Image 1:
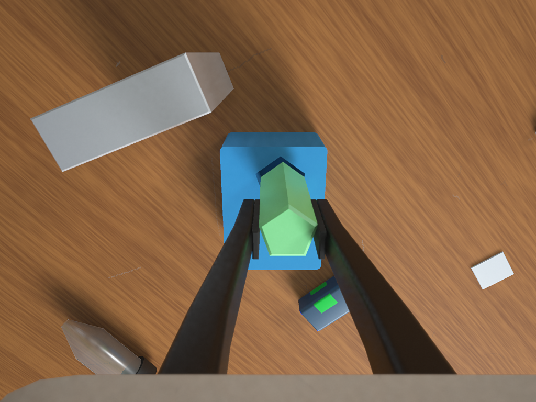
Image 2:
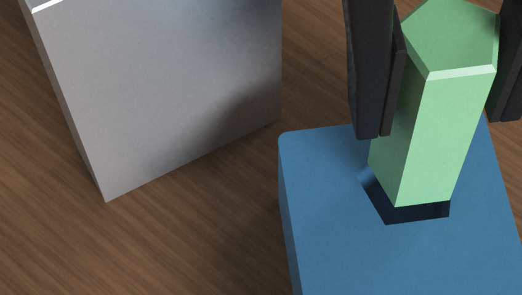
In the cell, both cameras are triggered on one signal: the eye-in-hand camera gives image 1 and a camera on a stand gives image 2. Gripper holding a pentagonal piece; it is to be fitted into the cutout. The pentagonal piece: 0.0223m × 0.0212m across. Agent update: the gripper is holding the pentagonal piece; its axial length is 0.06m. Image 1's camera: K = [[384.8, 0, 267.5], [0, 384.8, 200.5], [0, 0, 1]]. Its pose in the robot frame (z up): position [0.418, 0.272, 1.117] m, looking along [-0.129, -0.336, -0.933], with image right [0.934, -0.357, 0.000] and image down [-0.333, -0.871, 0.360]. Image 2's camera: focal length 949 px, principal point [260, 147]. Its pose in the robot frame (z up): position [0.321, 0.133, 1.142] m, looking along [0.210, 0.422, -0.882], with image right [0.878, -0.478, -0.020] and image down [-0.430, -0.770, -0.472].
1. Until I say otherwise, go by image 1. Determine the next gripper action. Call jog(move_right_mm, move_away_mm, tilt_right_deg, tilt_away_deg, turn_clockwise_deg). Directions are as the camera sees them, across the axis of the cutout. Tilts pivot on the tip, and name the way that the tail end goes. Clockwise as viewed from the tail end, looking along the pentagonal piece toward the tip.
jog(-1.0, 0.4, 0, 0, 0)
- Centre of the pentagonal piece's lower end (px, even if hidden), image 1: [282, 183]
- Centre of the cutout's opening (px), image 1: [280, 181]
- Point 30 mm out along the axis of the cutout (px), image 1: [282, 202]
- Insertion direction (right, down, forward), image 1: [0.00, -0.36, 0.93]
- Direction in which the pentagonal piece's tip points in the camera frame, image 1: [0.00, -0.36, 0.93]
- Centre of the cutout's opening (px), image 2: [407, 181]
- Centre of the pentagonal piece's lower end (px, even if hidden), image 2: [413, 171]
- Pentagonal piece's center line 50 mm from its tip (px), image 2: [443, 61]
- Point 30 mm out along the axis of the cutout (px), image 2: [423, 123]
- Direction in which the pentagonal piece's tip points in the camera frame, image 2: [0.02, 0.47, 0.88]
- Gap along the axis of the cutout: 4.3 mm
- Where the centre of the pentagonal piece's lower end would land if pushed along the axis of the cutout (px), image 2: [411, 179]
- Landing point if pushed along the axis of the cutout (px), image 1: [282, 180]
